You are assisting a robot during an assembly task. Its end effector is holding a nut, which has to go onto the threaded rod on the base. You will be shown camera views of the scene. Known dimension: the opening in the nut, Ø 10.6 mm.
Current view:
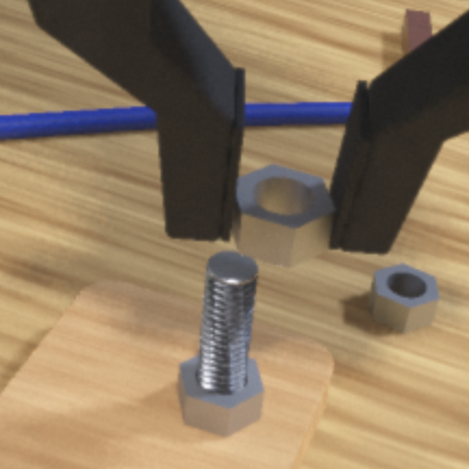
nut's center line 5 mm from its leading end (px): [281, 212]
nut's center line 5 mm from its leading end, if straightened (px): [281, 211]
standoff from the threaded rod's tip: 9.3 mm
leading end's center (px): [278, 236]
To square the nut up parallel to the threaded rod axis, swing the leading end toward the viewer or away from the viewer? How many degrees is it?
2° toward
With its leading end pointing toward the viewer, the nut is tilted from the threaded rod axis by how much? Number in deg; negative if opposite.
-2
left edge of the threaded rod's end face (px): [206, 261]
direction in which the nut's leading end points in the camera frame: [-0.13, 0.64, 0.75]
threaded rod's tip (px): [232, 265]
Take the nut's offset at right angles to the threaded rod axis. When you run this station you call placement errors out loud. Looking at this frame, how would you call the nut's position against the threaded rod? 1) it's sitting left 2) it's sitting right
2
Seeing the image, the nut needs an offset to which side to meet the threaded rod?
The left
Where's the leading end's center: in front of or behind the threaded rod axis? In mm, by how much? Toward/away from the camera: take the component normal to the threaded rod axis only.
2.5 mm in front
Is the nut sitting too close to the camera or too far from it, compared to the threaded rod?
Too close
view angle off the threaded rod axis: 54°
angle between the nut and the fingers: 17°
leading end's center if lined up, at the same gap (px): [236, 222]
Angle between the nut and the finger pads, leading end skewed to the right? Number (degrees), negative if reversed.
1
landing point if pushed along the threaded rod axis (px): [272, 279]
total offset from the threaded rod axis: 7.9 mm
